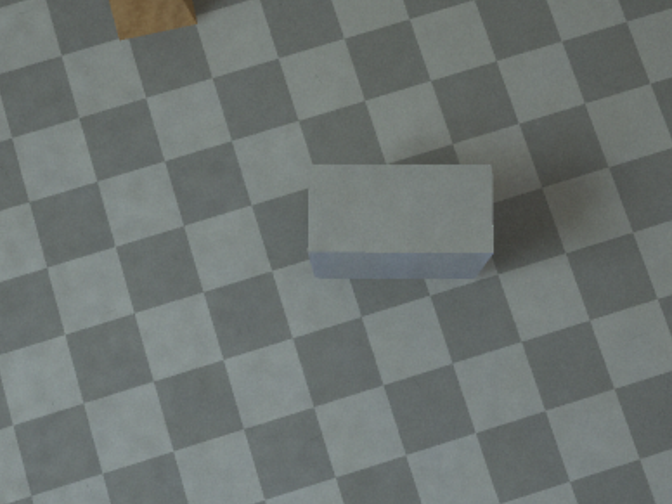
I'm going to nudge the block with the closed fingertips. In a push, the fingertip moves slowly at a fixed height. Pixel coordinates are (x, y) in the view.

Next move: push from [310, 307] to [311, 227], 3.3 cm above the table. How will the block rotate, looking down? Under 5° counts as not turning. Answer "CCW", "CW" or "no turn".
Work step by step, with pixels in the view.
In the view, it goes mostly up.
The center of mass is at [397, 225]. Projected to the push's height, it's at [399, 215].
The push's line passes left of the center of mass.
Pushing up, left of the center of mass, turns it clockwise.
Answer: CW
